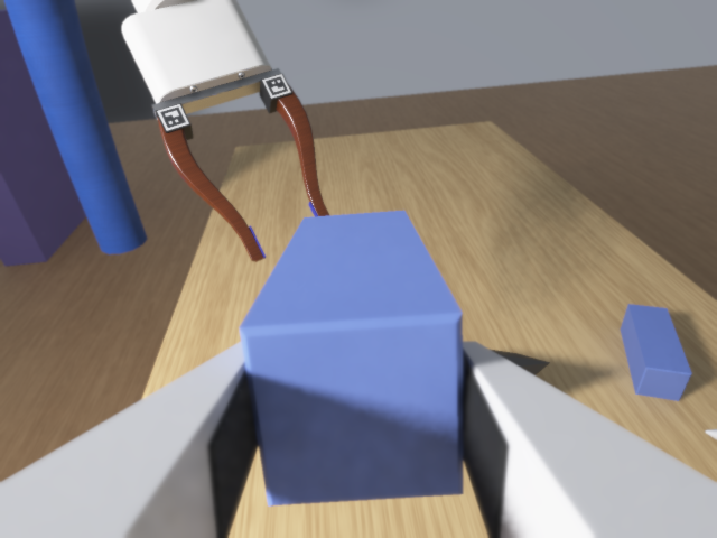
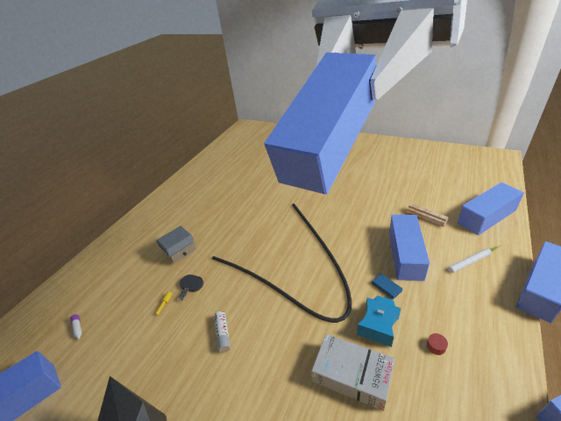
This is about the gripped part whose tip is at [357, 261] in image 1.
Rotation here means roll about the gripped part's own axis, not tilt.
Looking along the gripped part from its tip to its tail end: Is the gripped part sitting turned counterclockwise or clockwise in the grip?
clockwise
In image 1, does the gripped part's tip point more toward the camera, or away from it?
away
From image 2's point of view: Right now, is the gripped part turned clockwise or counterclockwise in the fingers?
clockwise
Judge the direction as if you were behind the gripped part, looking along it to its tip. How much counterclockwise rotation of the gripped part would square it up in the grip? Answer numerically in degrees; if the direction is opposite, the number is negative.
-4
